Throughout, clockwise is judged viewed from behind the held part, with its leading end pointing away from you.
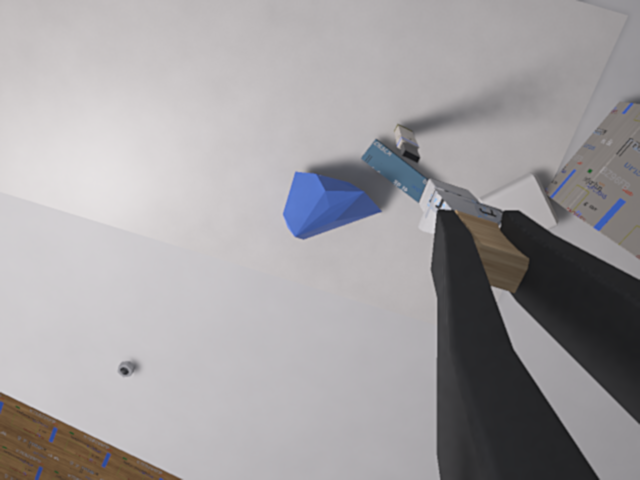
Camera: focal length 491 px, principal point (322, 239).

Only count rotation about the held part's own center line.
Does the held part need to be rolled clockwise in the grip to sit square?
no
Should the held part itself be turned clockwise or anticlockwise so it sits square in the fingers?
anticlockwise
